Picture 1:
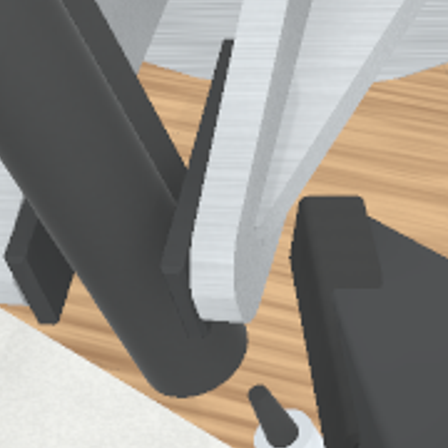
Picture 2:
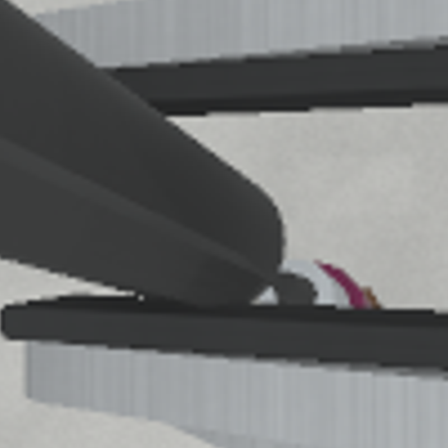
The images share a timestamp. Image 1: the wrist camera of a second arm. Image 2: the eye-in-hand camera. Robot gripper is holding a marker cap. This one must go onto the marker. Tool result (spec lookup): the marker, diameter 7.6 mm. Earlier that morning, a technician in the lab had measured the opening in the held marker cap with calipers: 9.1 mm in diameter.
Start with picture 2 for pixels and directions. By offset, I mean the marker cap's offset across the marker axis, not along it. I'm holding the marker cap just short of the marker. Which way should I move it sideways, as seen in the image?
Right.
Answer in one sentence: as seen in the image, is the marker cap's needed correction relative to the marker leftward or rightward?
Its needed correction is rightward.
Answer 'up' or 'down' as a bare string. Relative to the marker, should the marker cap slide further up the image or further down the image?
down
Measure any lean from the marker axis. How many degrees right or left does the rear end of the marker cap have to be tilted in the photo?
3.3° right.
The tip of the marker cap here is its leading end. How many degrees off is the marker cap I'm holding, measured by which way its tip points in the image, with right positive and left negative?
3.3°
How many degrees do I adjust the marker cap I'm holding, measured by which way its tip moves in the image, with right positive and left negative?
-3.3°
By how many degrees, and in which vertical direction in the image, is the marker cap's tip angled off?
3.0° up
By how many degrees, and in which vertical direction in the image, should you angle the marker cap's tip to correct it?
3.0° down
